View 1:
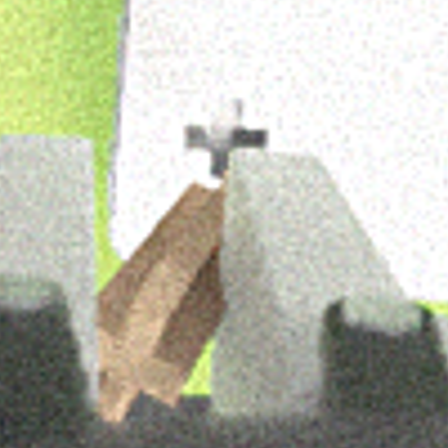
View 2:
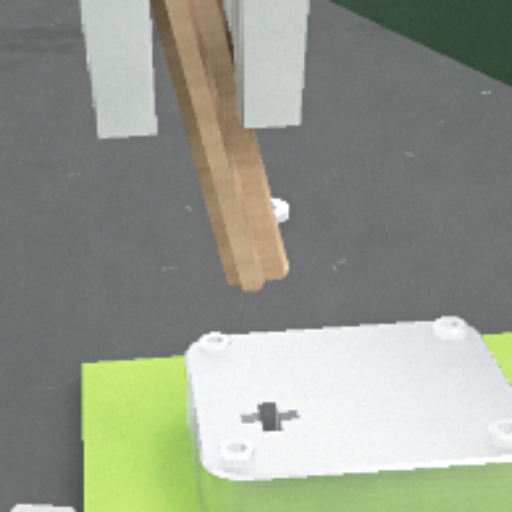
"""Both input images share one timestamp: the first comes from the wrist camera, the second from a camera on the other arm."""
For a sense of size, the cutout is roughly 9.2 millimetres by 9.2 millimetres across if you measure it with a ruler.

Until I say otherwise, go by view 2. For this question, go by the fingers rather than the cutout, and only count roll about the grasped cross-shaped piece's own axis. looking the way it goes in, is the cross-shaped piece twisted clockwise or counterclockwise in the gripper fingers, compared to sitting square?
clockwise

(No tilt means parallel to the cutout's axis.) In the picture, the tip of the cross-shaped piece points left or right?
right

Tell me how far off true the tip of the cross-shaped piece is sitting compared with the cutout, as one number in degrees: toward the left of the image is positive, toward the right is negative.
-13.4°

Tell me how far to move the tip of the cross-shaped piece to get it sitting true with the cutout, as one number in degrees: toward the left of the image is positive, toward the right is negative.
13.4°

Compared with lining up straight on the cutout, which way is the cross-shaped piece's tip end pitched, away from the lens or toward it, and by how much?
Toward the lens, 3.1°

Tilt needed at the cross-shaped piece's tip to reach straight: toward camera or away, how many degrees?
Away, 3.1°

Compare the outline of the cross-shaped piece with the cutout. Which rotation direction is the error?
Clockwise

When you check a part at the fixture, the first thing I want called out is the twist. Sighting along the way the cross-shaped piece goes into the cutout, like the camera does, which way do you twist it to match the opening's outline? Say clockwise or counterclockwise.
counterclockwise

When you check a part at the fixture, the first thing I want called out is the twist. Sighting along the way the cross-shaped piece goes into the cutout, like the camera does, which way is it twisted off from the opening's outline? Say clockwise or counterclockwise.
clockwise

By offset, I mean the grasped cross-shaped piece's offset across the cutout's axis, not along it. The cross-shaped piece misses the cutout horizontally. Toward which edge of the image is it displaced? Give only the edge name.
left

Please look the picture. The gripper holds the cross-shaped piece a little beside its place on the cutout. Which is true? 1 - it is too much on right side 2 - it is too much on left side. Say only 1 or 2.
2

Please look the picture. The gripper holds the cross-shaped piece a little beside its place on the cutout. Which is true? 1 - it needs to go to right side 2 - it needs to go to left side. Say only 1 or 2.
1
